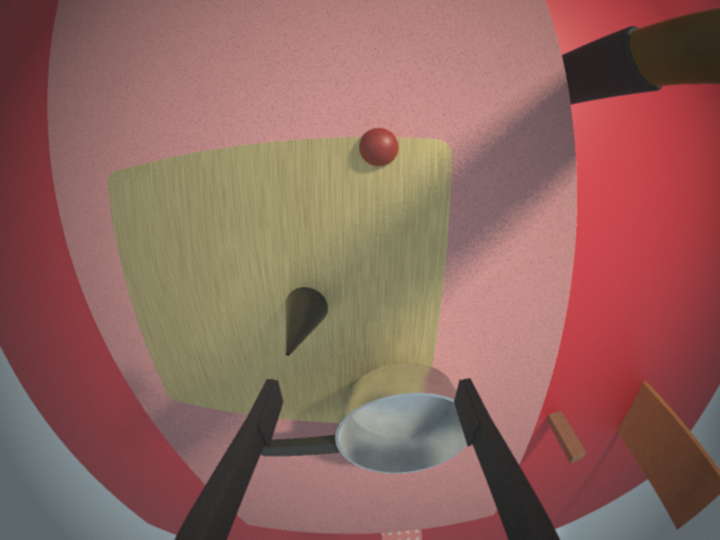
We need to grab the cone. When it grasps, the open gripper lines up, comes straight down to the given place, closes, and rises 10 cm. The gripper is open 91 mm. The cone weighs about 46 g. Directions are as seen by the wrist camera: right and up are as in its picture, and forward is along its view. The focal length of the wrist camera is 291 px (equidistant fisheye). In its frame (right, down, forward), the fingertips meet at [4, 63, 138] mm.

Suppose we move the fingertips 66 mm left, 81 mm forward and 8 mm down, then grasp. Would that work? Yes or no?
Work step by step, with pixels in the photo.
Open fingertips: [232, 354] and [339, 360]
Their height above the table: 89 mm
Way in: clear.
Between the pads: nothing. They close 5 mm short of it.
Answer: No

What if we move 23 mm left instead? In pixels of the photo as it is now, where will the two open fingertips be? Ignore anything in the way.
[240, 387] and [412, 393]

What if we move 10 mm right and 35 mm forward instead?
[310, 370] and [454, 368]

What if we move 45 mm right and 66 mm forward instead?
[365, 356] and [484, 351]

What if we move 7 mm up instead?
[280, 378] and [457, 377]

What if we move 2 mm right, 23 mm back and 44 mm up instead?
[265, 316] and [482, 314]

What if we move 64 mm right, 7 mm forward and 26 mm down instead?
[400, 428] and [540, 410]

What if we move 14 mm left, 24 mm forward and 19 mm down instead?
[271, 402] and [419, 405]
